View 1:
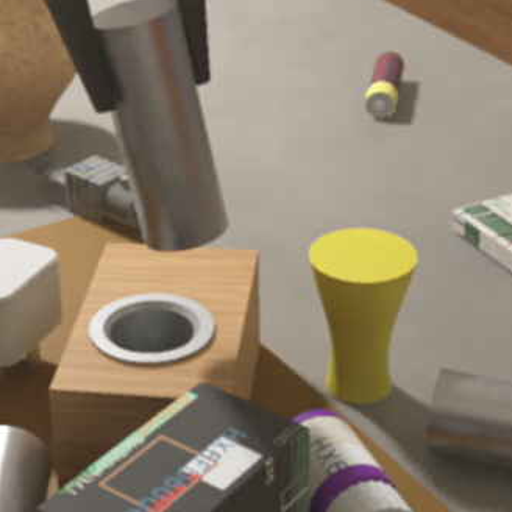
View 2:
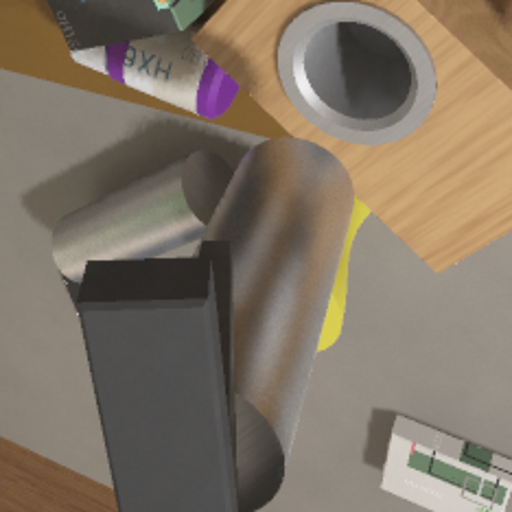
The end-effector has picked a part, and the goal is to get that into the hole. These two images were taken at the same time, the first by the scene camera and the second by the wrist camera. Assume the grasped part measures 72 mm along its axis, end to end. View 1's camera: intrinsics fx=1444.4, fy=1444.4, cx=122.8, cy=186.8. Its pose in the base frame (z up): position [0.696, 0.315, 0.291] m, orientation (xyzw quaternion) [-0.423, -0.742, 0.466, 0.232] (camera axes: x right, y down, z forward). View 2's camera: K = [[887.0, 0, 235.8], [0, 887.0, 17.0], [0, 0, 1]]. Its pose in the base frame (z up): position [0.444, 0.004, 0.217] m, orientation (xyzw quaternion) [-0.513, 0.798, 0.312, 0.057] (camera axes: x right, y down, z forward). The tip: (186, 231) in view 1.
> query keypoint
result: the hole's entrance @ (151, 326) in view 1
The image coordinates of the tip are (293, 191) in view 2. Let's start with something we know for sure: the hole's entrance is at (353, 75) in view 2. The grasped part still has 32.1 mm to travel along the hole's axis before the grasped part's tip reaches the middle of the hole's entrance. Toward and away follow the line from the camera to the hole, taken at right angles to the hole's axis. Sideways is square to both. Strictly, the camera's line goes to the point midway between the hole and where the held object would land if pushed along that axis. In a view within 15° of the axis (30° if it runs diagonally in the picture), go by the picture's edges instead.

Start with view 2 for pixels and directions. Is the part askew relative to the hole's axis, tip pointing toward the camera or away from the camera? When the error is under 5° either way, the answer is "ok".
away
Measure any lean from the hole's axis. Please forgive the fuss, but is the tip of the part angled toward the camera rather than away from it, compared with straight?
No
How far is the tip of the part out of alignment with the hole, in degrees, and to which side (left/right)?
6 degrees, left
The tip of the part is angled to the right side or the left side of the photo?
It is angled to the left side.
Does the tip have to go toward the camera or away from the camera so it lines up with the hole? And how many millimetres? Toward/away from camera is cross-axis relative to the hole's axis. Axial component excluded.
12.3 mm toward
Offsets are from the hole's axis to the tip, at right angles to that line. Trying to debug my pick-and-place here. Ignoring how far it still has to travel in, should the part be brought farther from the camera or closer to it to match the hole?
Closer
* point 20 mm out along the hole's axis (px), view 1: (149, 272)
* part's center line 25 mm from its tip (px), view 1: (168, 158)
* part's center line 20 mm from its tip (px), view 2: (273, 243)
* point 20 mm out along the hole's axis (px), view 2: (326, 119)
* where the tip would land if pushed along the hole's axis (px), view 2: (340, 114)
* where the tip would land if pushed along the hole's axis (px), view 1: (189, 319)
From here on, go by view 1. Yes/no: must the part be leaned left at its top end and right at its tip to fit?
no
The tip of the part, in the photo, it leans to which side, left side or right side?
right
